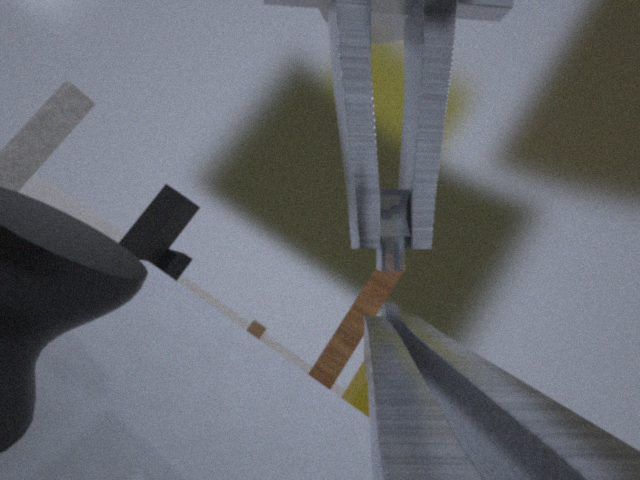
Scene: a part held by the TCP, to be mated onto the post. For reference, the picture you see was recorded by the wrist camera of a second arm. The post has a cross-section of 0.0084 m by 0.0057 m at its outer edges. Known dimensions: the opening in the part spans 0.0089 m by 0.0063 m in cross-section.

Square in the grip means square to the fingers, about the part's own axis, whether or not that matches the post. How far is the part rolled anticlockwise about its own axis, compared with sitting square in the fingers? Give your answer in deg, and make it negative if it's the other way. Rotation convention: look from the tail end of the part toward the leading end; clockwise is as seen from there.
-5
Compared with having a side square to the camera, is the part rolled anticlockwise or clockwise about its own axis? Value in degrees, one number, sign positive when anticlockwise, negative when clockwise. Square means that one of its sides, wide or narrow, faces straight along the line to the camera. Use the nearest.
13
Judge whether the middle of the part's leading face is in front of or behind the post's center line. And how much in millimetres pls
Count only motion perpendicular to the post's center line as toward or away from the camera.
Hard to tell from this view: probably between 4.0 mm behind and 15.0 mm behind. A closer look or another angle would help.
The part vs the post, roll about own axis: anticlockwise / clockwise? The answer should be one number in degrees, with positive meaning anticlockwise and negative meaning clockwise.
0
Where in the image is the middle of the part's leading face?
(390, 270)
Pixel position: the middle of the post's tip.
(390, 304)
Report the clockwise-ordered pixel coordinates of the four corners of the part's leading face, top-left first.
(376, 269), (397, 269), (405, 271), (381, 271)
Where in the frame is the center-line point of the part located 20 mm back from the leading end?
(390, 230)
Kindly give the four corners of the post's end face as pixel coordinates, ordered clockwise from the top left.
(382, 302), (393, 302), (398, 306), (385, 305)
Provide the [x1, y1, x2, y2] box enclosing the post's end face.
[382, 302, 398, 306]
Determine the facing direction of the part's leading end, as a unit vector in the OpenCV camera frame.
[0.00, 1.00, -0.02]
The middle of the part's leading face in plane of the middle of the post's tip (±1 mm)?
no
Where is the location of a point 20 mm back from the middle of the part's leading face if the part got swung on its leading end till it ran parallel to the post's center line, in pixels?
(390, 230)
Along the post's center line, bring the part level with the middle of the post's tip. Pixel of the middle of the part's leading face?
(390, 301)
